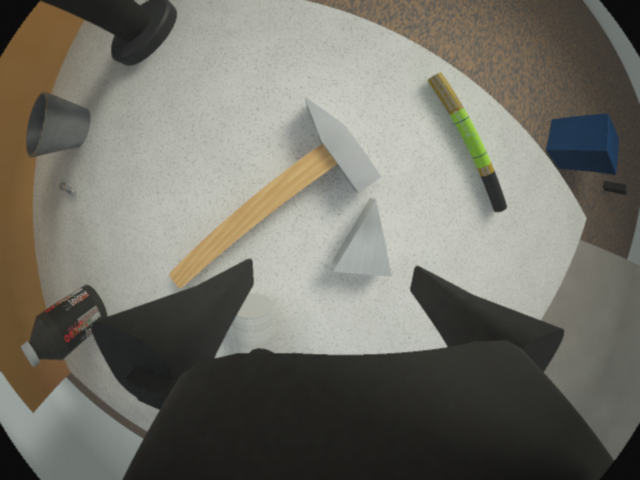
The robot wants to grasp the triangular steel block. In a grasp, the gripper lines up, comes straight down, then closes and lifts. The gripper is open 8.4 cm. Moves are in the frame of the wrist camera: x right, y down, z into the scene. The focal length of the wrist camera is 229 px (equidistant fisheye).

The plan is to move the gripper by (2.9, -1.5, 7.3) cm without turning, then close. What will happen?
It's held firmly, and lifts cleanly.
